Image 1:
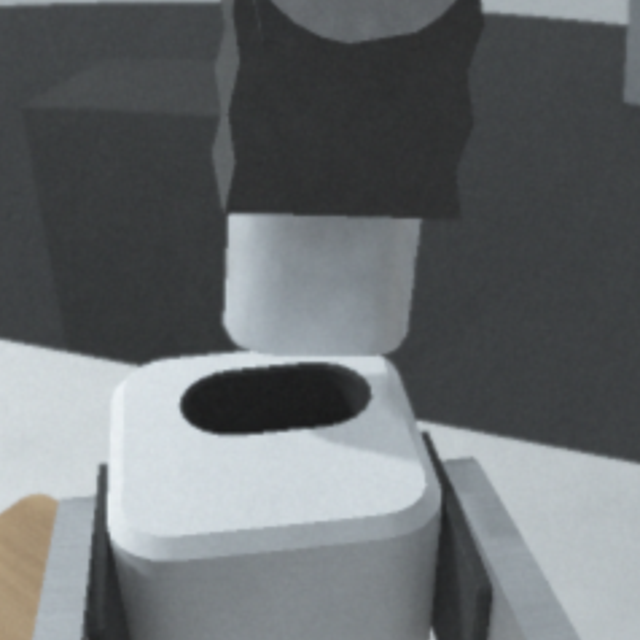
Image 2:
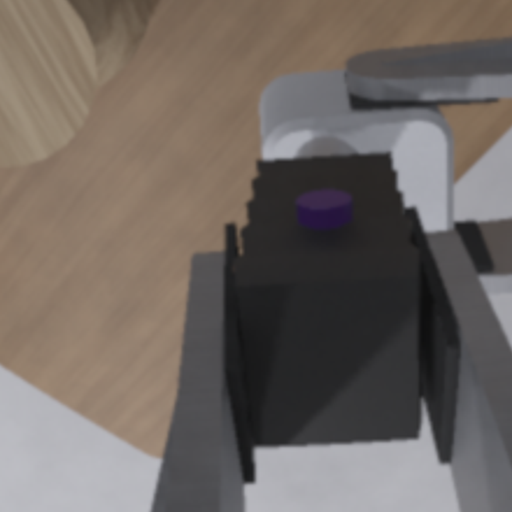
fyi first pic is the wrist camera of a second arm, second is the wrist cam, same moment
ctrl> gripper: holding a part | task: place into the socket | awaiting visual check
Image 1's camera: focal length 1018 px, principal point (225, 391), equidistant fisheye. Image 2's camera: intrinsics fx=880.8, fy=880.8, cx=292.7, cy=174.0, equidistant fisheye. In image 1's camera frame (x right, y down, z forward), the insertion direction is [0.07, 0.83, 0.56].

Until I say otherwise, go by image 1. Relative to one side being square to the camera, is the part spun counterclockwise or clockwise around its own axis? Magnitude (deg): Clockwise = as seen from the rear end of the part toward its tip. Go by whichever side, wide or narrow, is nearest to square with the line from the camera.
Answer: 10° counterclockwise
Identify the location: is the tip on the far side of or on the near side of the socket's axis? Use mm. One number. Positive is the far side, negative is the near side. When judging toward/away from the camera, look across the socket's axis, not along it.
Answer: 2
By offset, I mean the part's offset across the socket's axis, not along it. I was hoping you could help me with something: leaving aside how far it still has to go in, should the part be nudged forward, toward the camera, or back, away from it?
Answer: forward
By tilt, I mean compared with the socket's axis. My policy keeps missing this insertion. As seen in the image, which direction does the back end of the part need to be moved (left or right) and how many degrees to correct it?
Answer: Left, 6 degrees
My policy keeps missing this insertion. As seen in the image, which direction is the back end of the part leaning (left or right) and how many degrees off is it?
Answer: Right, 6 degrees
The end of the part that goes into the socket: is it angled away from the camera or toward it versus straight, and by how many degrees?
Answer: Toward the camera, 5°
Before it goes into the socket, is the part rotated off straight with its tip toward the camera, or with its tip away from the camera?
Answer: It's rotated with its tip toward the camera.
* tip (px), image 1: (315, 333)
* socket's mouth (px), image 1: (275, 397)
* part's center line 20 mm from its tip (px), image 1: (327, 184)
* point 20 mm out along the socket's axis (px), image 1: (267, 260)
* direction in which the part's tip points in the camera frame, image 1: [-0.04, 0.87, 0.49]
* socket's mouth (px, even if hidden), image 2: (331, 197)
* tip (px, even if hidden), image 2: (327, 190)
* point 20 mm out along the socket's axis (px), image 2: (340, 241)
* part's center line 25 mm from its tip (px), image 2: (328, 236)
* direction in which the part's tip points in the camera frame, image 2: [0.03, -0.31, 0.95]
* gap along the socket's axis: 8 mm
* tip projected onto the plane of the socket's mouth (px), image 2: (323, 173)
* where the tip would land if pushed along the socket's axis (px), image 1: (317, 387)
